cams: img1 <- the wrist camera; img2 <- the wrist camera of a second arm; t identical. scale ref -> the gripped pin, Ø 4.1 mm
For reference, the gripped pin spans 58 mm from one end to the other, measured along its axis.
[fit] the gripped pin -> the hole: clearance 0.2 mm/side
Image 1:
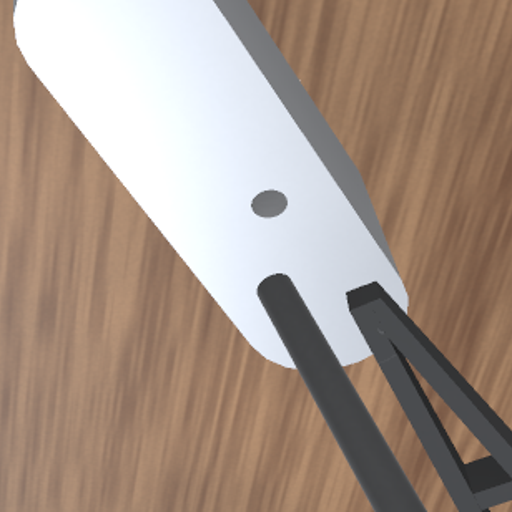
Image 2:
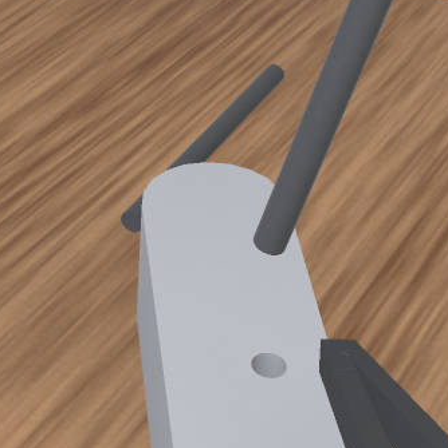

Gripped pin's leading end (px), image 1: [274, 287]
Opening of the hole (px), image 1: [269, 204]
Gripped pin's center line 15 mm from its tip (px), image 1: [333, 392]
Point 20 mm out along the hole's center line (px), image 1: [302, 324]
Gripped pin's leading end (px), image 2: [269, 242]
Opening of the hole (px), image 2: [268, 365]
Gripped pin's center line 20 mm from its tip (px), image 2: [321, 118]
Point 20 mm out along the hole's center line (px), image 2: [284, 242]
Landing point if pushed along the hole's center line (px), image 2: [257, 345]
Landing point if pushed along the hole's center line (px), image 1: [249, 188]
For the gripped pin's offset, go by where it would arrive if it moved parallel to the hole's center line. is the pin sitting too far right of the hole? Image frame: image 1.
no
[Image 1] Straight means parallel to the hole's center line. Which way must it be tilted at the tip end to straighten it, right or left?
right
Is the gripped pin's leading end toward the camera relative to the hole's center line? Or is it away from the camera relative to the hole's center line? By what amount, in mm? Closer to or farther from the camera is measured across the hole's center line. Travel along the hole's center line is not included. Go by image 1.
3.1 mm toward
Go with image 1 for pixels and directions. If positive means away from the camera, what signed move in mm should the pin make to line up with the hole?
+3.1 mm
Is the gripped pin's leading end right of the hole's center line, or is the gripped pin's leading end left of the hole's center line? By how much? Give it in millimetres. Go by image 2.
1.8 mm left
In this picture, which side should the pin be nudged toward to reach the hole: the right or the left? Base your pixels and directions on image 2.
It should be nudged toward the right.
